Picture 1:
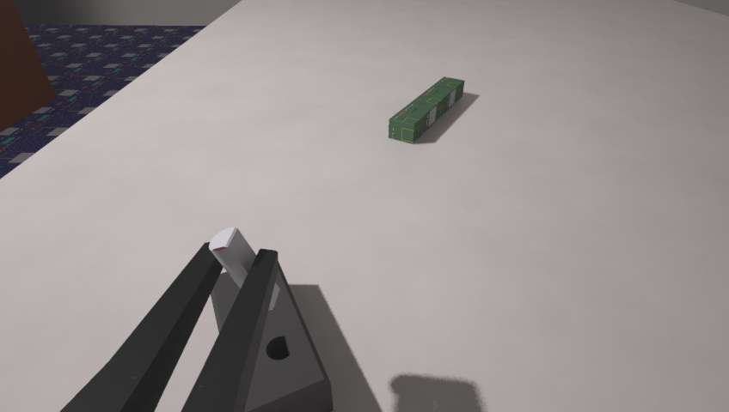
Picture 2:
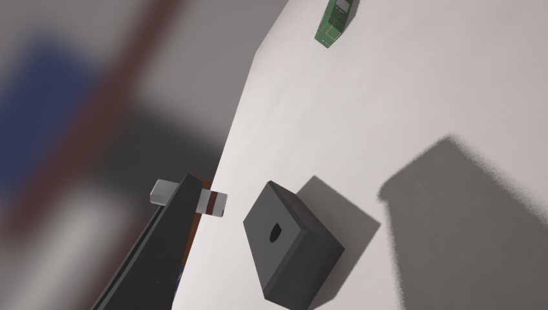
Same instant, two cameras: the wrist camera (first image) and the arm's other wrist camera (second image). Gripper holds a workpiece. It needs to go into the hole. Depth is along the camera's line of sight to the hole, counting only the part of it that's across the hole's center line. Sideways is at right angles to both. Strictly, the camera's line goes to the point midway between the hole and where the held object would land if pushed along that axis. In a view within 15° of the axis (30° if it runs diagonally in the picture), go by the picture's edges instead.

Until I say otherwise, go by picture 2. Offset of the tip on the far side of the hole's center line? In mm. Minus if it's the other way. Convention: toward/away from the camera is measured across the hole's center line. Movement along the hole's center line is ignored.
0.7

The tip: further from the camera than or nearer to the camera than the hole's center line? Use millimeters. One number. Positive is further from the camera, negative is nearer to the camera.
0.7

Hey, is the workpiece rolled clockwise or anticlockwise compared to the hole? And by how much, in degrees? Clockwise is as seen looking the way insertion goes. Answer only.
Clockwise, 30°

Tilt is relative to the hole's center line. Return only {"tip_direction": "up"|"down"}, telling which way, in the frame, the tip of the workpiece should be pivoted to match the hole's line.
{"tip_direction": "down"}

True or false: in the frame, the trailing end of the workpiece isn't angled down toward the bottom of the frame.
False

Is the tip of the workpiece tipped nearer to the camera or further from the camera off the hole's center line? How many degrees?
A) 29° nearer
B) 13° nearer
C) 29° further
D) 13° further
B

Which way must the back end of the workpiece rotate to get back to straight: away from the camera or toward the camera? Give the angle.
Toward the camera, 13°
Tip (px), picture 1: (270, 300)
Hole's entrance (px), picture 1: (280, 347)
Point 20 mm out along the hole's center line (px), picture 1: (273, 316)
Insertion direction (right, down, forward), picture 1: [-0.01, 0.81, 0.59]
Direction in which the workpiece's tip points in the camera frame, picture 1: [0.32, 0.76, 0.56]
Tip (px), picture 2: (225, 205)
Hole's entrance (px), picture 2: (276, 231)
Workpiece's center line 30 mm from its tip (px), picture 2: (159, 191)
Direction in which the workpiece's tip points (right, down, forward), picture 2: [0.96, 0.23, 0.13]
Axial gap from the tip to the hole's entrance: 28.0 mm
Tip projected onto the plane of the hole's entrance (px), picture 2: (275, 231)
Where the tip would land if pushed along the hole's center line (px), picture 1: (279, 346)
